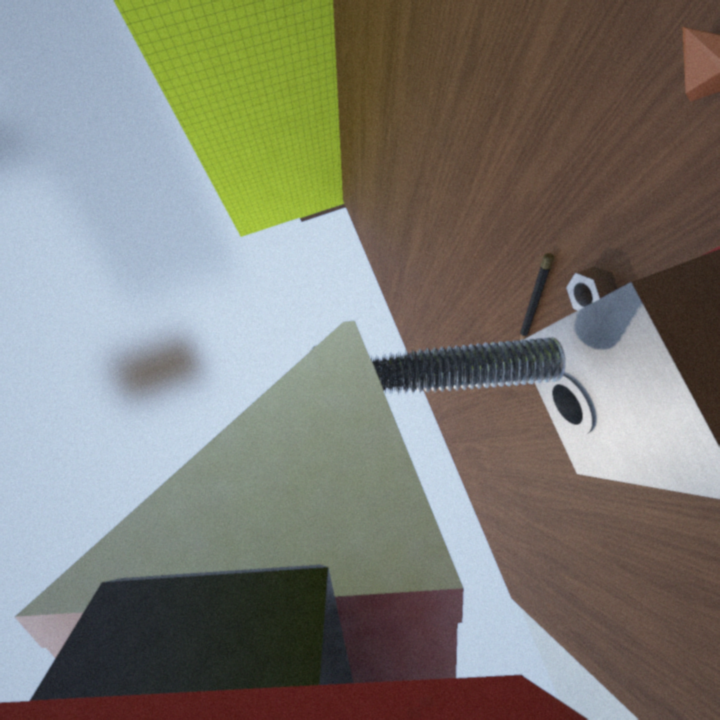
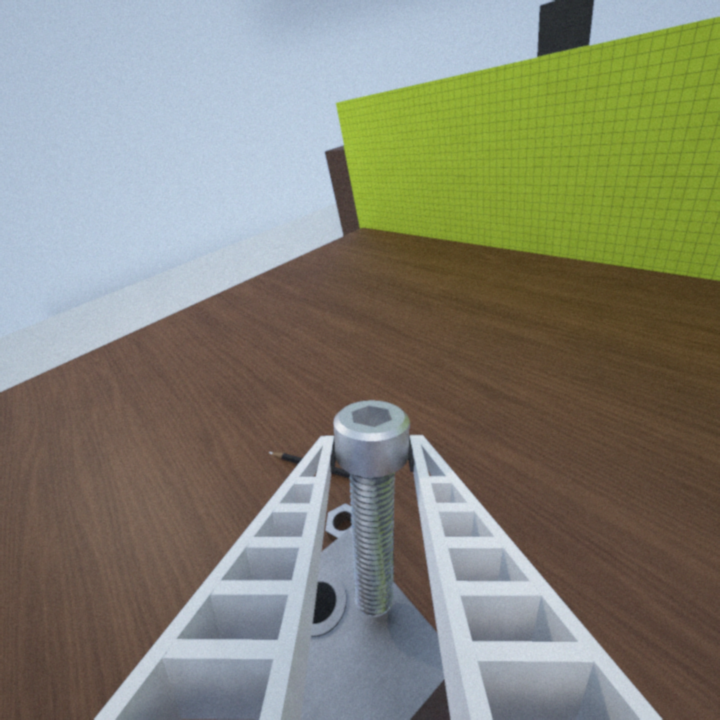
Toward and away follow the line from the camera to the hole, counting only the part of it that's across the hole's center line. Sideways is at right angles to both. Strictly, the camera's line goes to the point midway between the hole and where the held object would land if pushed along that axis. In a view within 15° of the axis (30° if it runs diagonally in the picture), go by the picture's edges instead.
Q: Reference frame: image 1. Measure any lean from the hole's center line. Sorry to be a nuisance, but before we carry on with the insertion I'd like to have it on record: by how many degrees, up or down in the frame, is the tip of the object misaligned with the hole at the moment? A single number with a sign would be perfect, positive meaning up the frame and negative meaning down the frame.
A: -17°

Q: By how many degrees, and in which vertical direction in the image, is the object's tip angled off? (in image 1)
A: 17° down

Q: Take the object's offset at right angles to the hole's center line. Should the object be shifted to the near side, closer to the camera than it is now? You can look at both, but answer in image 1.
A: No

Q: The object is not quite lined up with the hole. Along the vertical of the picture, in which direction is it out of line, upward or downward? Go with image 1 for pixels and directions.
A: Upward

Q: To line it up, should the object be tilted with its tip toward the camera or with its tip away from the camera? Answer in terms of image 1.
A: Tilt it 4° with its tip away from the camera.

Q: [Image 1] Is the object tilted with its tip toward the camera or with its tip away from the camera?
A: It's tilted 4° with its tip toward the camera.
